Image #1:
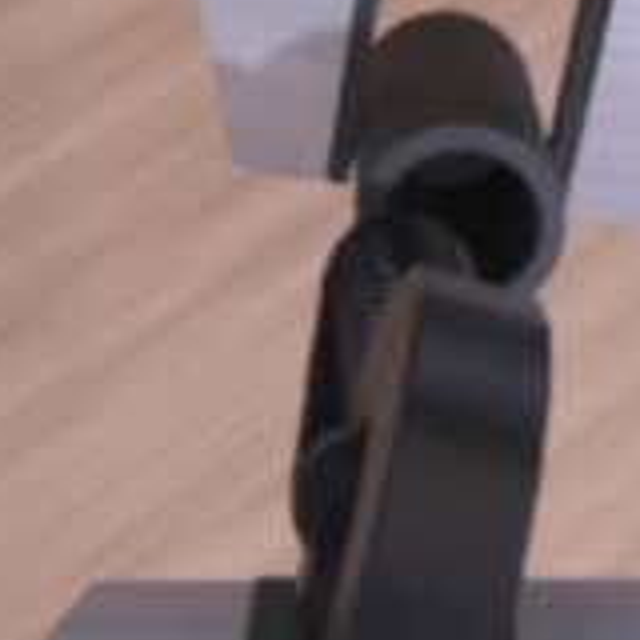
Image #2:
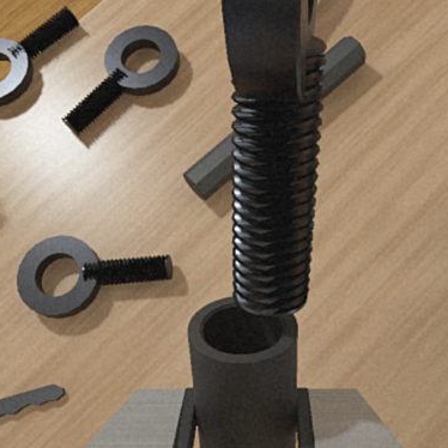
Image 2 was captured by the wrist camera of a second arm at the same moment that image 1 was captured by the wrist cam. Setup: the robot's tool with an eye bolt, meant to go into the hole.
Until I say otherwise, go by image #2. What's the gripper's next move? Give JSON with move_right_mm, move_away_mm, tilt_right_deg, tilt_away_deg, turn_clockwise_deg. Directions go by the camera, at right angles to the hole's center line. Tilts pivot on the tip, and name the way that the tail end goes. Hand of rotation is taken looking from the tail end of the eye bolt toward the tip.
{"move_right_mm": -3.7, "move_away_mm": -3.3, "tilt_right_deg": -2, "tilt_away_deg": 1, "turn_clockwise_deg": 0}
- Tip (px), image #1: [398, 279]
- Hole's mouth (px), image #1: [460, 226]
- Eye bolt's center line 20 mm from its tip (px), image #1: [391, 410]
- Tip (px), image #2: [270, 296]
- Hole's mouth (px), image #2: [242, 326]
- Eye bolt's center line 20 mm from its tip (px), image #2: [275, 150]
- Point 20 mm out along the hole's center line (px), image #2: [236, 179]
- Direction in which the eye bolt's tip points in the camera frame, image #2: [-0.02, 0.84, 0.54]
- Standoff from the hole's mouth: 2.1 mm
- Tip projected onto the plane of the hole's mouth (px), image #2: [270, 310]
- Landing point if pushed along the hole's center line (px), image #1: [397, 267]

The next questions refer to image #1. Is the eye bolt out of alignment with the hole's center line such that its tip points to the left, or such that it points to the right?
Right

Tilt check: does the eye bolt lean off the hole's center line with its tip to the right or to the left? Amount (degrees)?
2° right
